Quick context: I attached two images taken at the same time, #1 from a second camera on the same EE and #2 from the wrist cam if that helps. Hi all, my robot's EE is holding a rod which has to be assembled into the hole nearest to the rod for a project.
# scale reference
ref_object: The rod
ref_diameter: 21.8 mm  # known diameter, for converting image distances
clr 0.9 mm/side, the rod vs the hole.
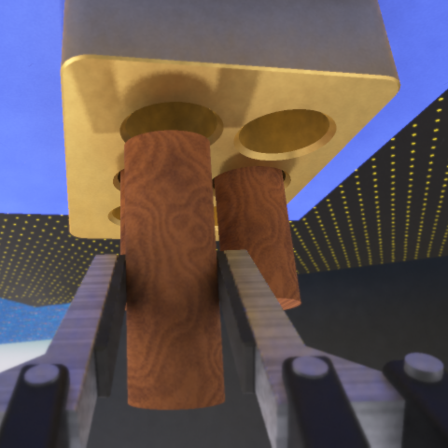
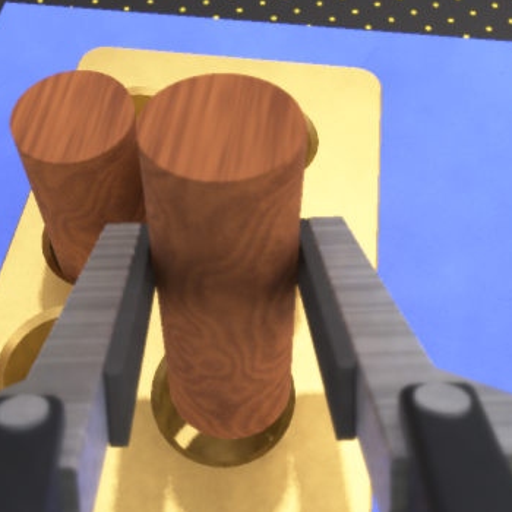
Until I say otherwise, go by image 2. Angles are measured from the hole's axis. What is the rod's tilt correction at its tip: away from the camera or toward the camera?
The tip needs 10° away from the camera.

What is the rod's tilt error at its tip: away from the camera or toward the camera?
The tip is off by 10° toward the camera.

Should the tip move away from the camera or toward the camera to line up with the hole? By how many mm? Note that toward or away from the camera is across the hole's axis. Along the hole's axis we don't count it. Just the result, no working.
0 mm
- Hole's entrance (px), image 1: [171, 131]
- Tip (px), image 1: [166, 146]
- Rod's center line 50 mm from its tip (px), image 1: [174, 352]
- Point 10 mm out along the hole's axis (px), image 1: [173, 166]
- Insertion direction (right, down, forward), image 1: [-0.03, -0.92, 0.40]
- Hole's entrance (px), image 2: [222, 392]
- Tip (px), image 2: [229, 381]
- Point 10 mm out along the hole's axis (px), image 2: [221, 369]
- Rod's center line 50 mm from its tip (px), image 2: [222, 181]
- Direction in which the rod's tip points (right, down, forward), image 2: [0.04, 0.76, 0.65]
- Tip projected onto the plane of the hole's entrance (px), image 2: [230, 390]
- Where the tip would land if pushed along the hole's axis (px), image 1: [166, 132]
